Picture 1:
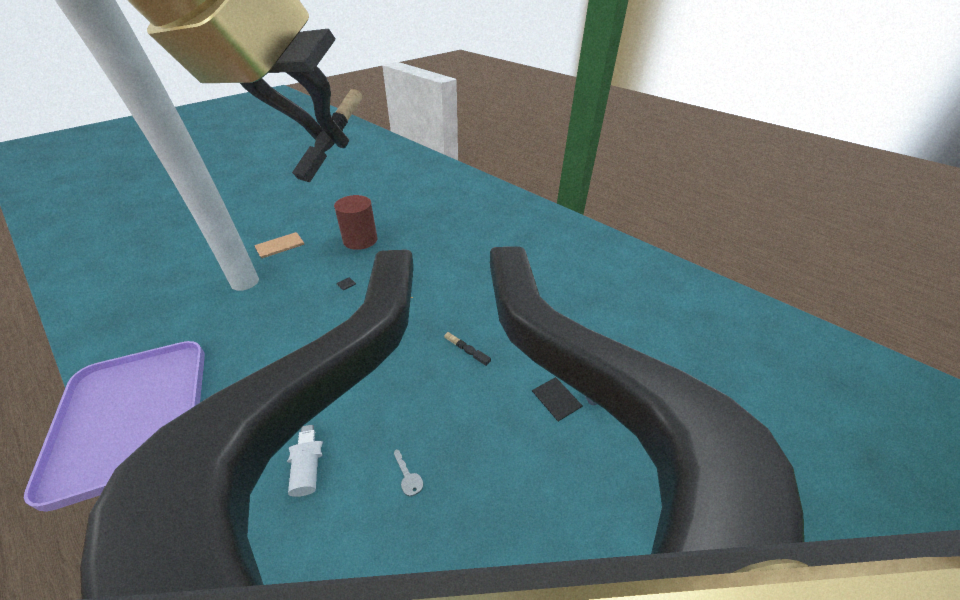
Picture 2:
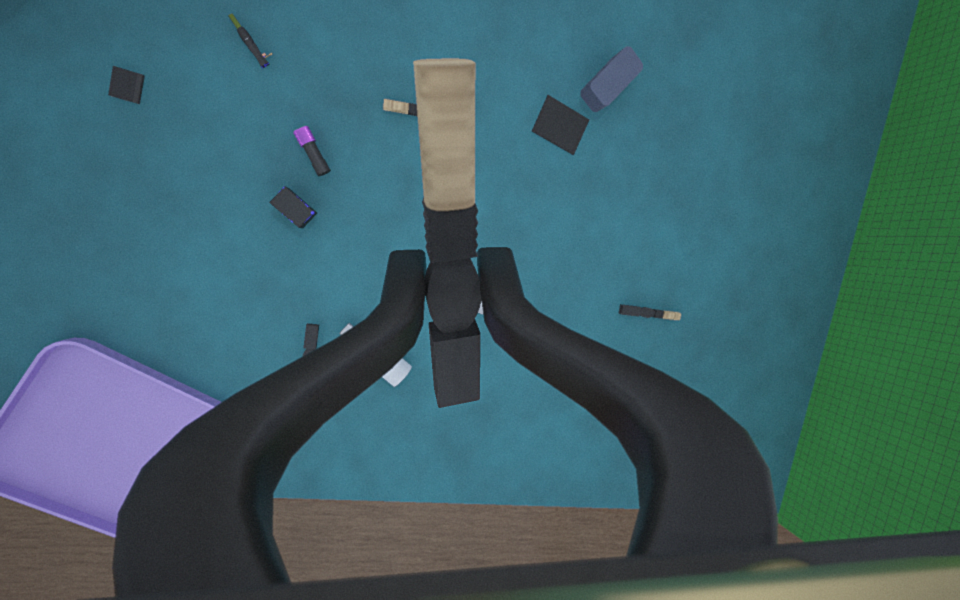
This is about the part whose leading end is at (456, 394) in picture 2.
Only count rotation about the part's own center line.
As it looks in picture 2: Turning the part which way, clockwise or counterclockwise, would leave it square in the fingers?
Clockwise

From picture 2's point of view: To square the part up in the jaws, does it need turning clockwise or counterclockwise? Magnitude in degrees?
Clockwise, 10 deg

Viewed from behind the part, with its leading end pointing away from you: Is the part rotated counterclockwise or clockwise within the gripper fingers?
Counterclockwise

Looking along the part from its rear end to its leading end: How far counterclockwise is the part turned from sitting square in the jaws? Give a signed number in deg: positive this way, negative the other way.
10
